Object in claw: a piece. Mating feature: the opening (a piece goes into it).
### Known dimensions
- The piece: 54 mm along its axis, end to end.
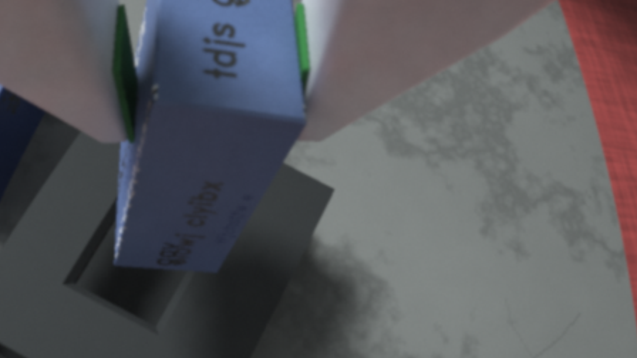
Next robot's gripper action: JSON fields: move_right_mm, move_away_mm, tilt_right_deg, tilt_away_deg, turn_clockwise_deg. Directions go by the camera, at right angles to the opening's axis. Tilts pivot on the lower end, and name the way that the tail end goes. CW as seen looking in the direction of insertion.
{"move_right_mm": -3.2, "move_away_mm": 0.5, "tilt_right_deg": -7, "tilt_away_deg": -3, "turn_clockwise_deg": 28}
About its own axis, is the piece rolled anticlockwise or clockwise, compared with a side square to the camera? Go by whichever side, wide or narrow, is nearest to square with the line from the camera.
Anticlockwise
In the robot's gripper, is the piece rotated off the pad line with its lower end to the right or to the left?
Left
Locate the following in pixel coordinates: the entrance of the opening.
[150, 241]
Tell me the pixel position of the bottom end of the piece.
[166, 195]
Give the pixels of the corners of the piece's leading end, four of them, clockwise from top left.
[124, 126], [211, 135], [213, 271], [116, 264]
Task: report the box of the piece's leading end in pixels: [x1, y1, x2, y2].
[116, 126, 213, 271]
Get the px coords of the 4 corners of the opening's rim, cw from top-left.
[146, 165], [224, 204], [155, 324], [73, 281]
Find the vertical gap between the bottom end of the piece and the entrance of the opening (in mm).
27
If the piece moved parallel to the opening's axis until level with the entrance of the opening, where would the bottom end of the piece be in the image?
[163, 243]
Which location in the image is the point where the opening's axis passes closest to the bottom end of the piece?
[151, 192]
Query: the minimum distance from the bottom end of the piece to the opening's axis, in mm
3
